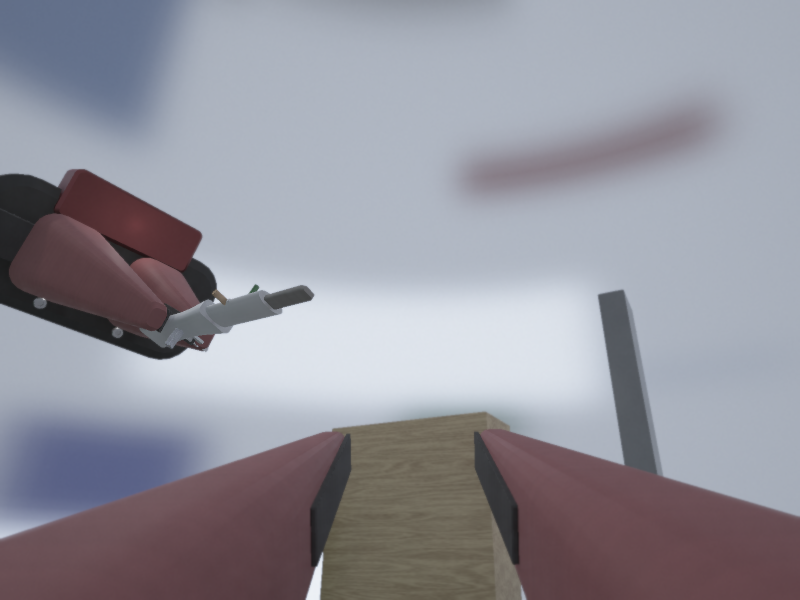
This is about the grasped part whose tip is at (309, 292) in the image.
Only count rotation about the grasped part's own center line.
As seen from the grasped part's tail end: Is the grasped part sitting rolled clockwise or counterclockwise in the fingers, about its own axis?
counterclockwise
